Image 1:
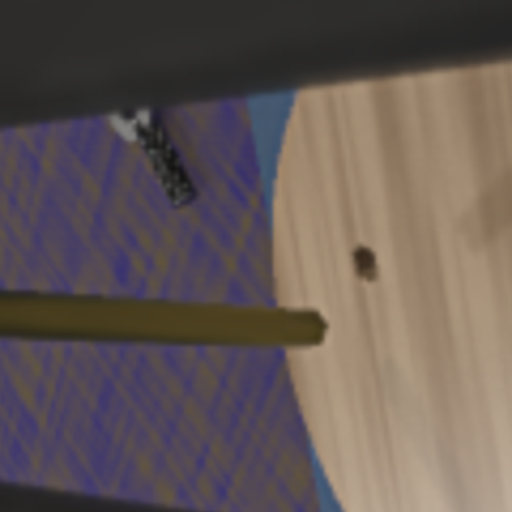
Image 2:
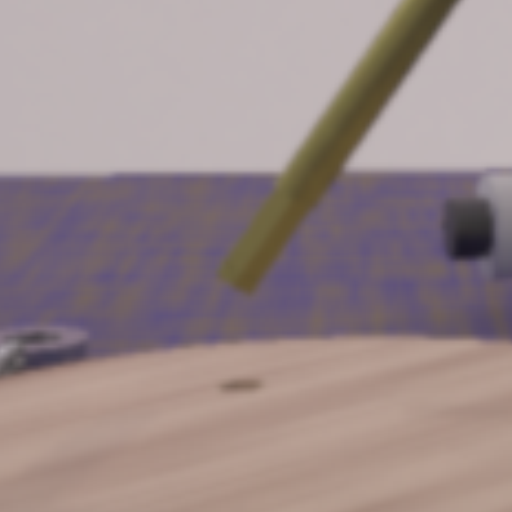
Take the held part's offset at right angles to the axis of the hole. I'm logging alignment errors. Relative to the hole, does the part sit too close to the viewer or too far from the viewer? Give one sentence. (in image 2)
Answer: It sits too close to the viewer.

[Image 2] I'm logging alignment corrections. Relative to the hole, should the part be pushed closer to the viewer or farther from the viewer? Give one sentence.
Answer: It should be pushed farther from the viewer.

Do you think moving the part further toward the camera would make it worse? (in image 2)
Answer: Yes

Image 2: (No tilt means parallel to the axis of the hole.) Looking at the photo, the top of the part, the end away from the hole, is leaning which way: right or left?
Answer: right

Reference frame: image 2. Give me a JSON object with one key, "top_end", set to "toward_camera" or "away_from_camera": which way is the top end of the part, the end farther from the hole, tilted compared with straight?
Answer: {"top_end": "toward_camera"}

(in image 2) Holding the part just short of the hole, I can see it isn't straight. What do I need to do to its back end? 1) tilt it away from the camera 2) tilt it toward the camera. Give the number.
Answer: 1

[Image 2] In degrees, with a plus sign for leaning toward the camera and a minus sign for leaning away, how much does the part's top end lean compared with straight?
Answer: +11°
